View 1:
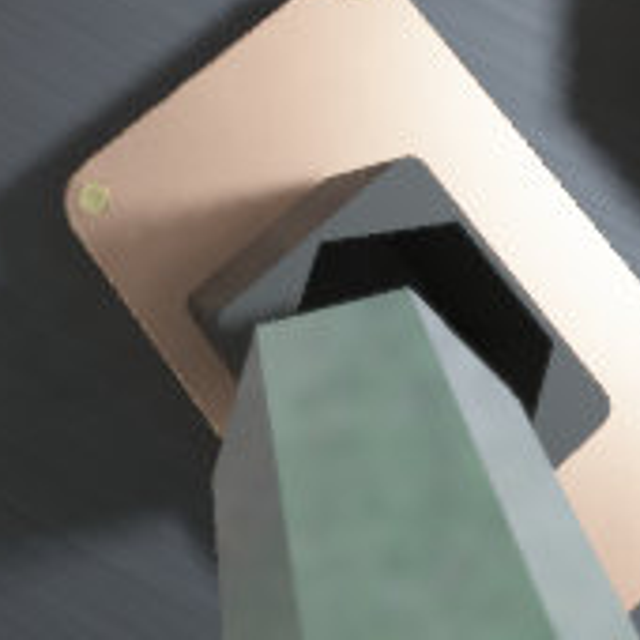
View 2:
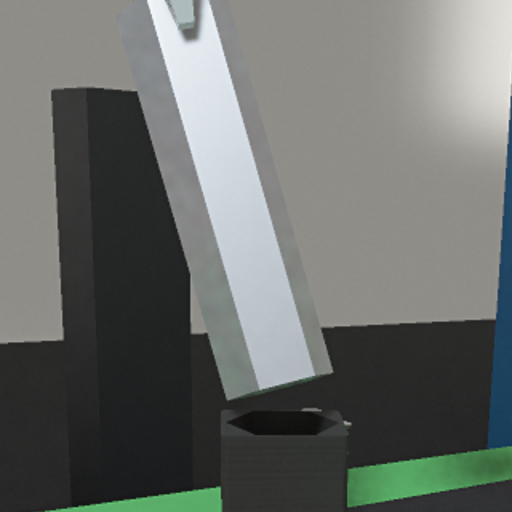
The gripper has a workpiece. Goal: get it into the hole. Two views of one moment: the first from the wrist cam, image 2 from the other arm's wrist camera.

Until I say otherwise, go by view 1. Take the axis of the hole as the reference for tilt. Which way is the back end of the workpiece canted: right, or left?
It's canted left.
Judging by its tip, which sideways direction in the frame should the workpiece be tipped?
Left
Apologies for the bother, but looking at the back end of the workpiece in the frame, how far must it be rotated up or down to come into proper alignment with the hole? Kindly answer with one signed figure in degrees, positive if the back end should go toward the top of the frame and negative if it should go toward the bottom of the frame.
+21.8°
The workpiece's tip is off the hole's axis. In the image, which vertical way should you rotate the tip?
Down
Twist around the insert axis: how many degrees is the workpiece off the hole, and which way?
6.9°, counterclockwise
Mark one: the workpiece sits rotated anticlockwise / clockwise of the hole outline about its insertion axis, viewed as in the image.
anticlockwise
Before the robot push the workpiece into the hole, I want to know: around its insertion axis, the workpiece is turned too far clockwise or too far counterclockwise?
Too far counterclockwise
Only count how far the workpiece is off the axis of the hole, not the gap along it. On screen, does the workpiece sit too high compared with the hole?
No
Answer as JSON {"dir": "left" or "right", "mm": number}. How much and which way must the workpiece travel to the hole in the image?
{"dir": "right", "mm": 8.0}
